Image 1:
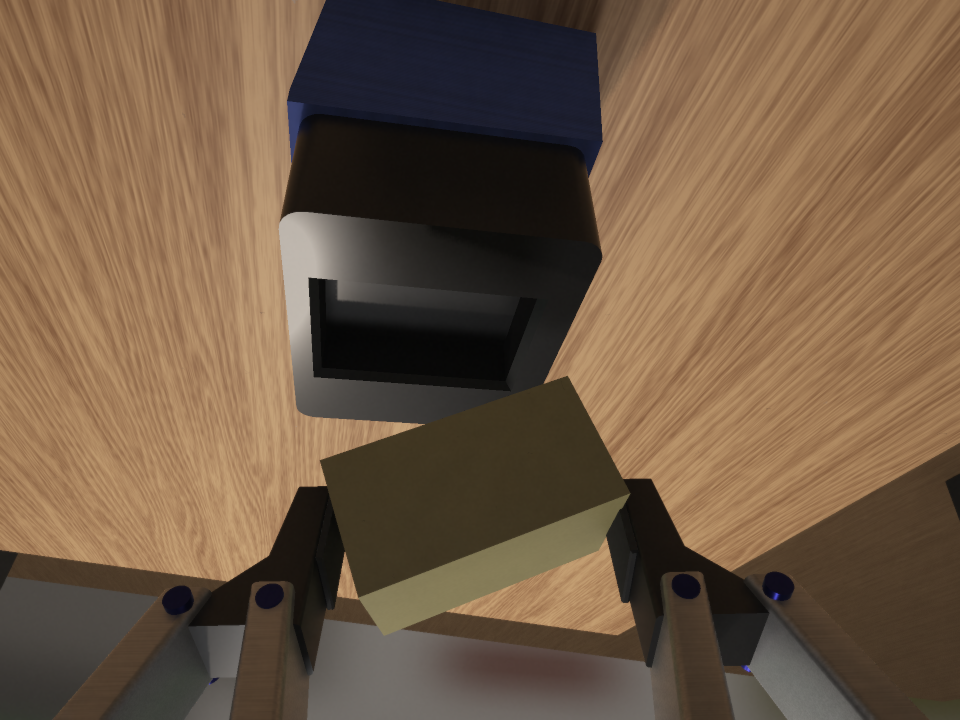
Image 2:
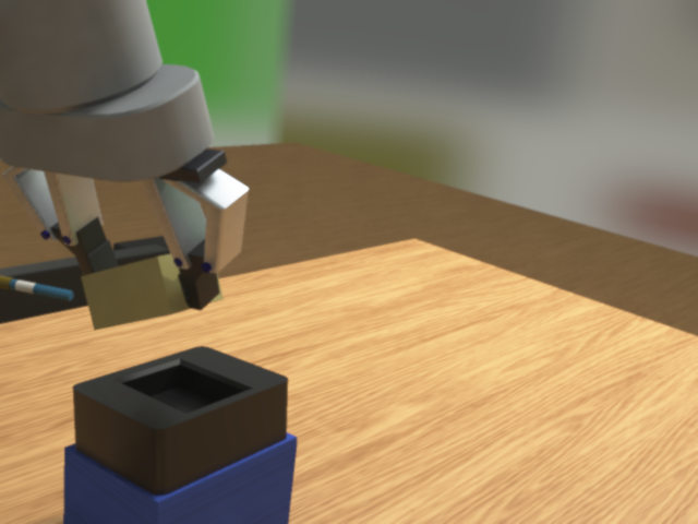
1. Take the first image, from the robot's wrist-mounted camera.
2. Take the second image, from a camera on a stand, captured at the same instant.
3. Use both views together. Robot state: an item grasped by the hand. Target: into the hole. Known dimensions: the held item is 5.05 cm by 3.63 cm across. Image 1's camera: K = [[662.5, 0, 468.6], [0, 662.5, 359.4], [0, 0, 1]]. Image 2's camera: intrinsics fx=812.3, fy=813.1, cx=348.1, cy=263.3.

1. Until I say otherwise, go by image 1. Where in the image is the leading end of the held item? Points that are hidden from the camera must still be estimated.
[451, 454]
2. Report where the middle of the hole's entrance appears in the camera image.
[422, 341]
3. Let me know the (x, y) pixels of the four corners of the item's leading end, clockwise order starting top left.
[319, 460], [567, 375], [550, 450], [351, 522]
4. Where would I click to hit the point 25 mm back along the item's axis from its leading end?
[494, 564]
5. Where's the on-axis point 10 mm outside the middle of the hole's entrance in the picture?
[421, 374]
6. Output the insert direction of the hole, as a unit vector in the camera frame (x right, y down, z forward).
[-0.02, -0.82, 0.57]
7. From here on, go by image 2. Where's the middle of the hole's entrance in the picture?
[183, 383]
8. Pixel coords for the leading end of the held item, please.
[159, 314]
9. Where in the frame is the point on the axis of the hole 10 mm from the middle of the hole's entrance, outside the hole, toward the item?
[182, 364]
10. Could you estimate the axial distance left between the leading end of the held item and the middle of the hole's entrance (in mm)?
35.9 mm
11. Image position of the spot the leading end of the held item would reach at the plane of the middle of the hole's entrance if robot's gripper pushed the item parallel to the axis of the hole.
[160, 385]
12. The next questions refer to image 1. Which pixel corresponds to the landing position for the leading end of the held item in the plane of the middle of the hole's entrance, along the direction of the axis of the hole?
[450, 322]
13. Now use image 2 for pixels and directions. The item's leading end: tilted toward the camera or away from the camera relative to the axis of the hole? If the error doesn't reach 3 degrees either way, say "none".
toward
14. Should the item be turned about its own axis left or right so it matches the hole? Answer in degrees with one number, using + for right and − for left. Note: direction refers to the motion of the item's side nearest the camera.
-10
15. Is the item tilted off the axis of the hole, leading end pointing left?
no
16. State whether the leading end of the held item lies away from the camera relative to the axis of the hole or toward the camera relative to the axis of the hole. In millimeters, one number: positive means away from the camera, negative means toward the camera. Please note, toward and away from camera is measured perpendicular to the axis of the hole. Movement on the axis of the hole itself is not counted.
-0.6
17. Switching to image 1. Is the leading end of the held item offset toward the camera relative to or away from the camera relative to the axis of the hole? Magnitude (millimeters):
toward, 8.0 mm
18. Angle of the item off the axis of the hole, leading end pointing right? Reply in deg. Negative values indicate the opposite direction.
-20
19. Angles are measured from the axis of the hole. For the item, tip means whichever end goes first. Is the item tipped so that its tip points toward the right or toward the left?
Its tip points toward the left.
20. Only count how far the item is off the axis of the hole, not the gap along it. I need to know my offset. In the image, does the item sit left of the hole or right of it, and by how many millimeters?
Right of it, 7.1 mm
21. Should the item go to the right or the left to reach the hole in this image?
The left
